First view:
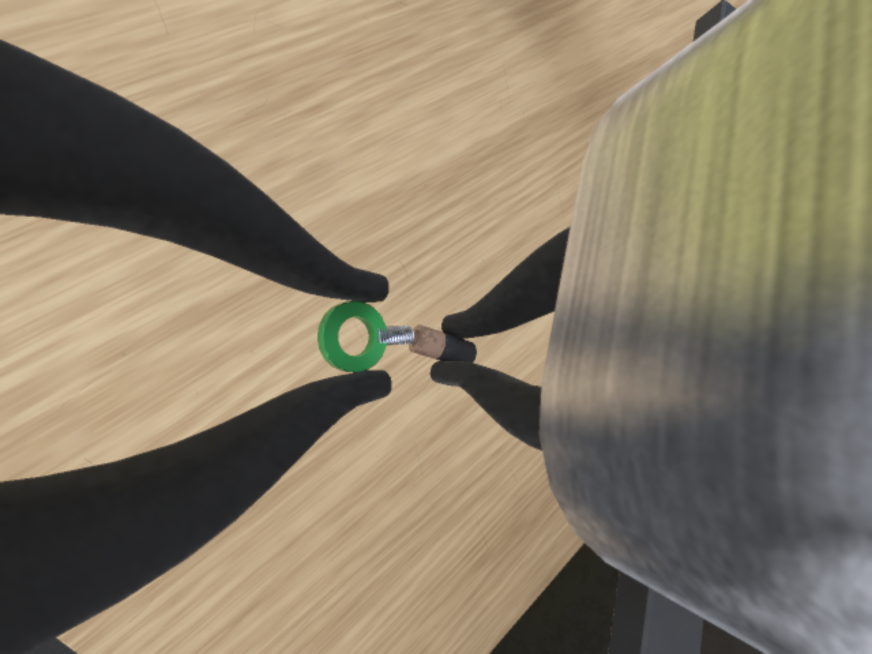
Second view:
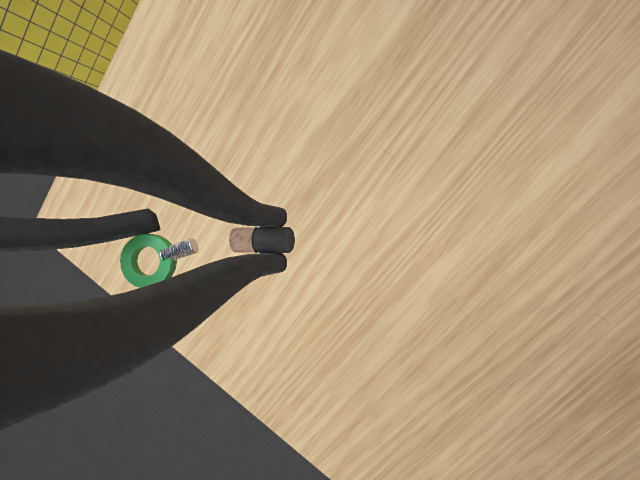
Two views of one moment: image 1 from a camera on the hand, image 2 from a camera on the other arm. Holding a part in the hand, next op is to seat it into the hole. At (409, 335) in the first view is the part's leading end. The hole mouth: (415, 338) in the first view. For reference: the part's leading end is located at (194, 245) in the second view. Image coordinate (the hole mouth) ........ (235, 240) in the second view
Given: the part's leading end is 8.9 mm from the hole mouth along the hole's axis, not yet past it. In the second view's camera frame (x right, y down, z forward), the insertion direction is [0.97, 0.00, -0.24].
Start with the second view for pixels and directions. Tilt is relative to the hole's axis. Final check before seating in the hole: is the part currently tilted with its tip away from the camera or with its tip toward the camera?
It is tilted with its tip 9° away from the camera.
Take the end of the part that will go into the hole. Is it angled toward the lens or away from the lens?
Away from the lens
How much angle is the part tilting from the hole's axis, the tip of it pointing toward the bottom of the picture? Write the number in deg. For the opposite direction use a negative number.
-18
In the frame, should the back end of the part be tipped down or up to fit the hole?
up
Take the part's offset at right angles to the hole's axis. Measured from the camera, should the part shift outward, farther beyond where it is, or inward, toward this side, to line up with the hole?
Outward
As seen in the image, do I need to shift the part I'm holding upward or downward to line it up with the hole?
upward
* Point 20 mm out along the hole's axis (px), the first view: (363, 321)
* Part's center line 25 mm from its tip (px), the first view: (334, 337)
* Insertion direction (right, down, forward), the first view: [0.85, 0.29, 0.45]
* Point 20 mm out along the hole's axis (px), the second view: (193, 240)
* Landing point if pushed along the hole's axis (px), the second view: (215, 245)
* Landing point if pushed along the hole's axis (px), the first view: (433, 342)
